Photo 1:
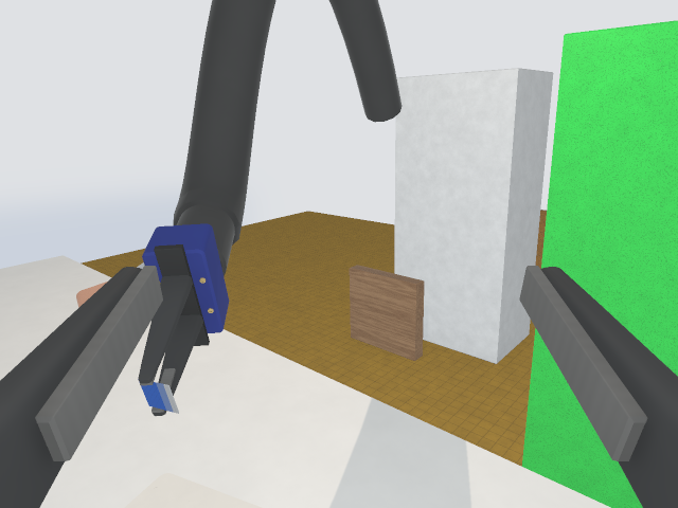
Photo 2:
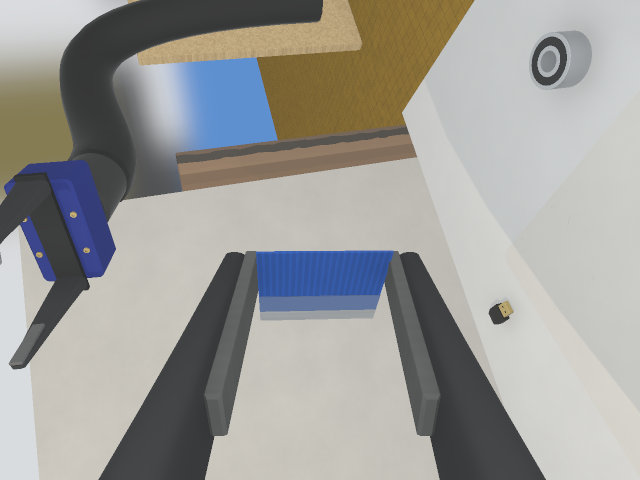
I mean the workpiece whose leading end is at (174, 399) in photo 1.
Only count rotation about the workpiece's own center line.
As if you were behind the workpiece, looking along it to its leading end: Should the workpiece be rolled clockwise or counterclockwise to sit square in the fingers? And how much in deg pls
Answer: Clockwise, 4°

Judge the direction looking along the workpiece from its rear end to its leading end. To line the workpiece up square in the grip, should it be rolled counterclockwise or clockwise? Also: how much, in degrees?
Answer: Clockwise, 4°

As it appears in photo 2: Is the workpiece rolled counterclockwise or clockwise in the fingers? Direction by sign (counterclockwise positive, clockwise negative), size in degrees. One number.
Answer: 4

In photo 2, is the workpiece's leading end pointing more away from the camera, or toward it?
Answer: Away
